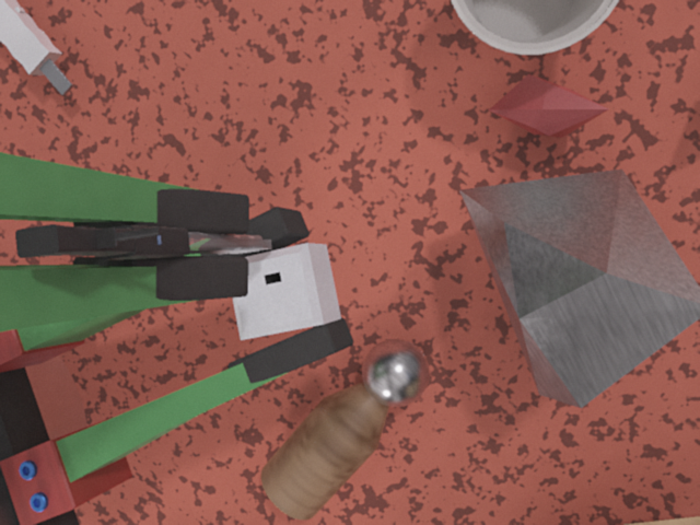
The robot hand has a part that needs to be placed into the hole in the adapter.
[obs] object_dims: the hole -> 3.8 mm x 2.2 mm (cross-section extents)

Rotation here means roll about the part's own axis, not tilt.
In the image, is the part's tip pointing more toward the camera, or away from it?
Away
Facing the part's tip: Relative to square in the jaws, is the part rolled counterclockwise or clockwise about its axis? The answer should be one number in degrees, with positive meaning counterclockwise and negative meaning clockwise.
-8
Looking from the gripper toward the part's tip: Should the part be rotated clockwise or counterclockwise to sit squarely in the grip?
Clockwise
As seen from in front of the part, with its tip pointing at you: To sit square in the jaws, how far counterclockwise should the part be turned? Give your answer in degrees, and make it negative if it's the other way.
+8
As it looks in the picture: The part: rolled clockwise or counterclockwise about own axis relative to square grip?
Counterclockwise
